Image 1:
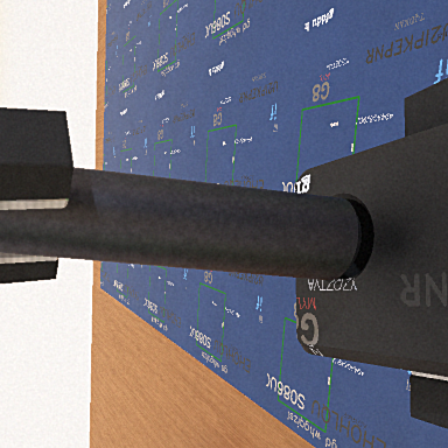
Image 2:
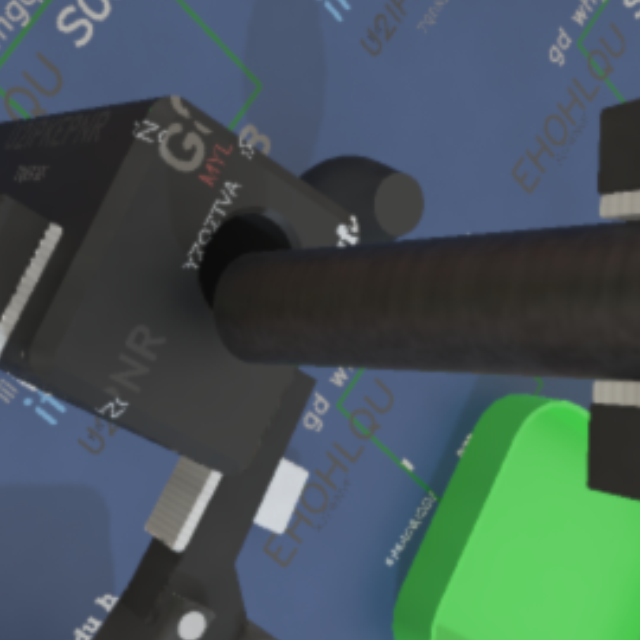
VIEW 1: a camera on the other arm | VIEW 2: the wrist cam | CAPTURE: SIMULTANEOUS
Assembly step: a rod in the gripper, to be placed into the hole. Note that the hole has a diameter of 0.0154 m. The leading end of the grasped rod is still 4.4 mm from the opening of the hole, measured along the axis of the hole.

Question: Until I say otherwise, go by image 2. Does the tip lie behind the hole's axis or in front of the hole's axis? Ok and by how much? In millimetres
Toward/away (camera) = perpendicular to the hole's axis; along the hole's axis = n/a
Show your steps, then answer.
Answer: Image 2: tip at [246, 308], hole at [251, 270]
Image 1: tip at [342, 240], hole at [338, 239]
Let g be the gap along the axis, d the offset away from image 2's camera, and s the offset downward in image 2
s ≈ 5.2 mm
In image 2 it looks 0.1 mm out along the axis: 0.56 g + 0.83 d - 0.03 s = 0.1
In image 1 it looks 0.2 mm across the axis (down is positive): -0.9 d - 0.44 s = 0.2
Solving: g = 4.6 mm, d = -2.8 mm
Answer: in front, 2.8 mm
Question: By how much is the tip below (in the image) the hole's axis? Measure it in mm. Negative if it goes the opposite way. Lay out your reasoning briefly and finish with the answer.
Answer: Tip at [246, 308], hole at [251, 270]
Gap along the axis ≈ 4.4 mm
Pushed straight in, it lands at [228, 305]
Its miss has a component of 38.2 px toward the bottom of the picture
Scale that way ≈ 7.37 px/mm
Offset = 38.2 / 7.37 = 5.2 mm
Answer: 5.2
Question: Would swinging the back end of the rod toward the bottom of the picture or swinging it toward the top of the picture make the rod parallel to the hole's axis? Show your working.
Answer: Tip at [246, 308]
50 mm back along its center line: [629, 301]
If it were straight, that would be at [568, 369]
The difference has a component of 77.4 px toward the top of the picture
At about 11.22 px/mm, that's 77.4 / 11.22 = 6.9 mm
Its back end leans asin(6.9 / 50) = 8° that way, so its tip points toward the bottom of the picture
Answer: down
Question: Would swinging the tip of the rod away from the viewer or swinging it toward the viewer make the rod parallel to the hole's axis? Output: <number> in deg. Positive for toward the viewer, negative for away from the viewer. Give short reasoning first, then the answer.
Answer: If it were straight, the rod would be seen about 34° from end-on
It's seen about 43° from end-on
Its back end leans 43 - 34 = 9° away from the viewer, so its tip points toward the viewer
Answer: -9
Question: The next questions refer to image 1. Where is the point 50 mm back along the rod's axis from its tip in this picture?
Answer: [58, 211]
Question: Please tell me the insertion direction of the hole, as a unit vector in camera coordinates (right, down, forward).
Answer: [0.94, 0.00, 0.35]
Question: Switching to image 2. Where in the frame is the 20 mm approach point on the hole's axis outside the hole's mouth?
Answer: [347, 282]
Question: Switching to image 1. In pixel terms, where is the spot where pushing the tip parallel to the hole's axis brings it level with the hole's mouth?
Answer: [361, 240]
